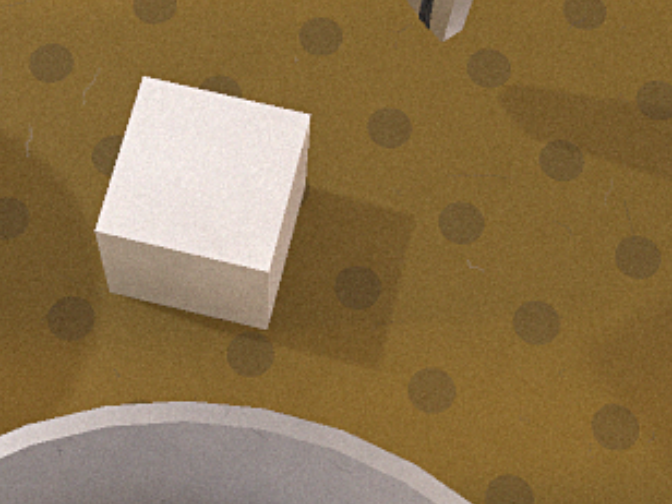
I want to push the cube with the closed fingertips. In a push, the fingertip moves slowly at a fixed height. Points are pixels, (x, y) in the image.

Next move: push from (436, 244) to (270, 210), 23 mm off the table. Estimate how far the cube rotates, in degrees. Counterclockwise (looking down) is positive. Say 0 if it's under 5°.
0
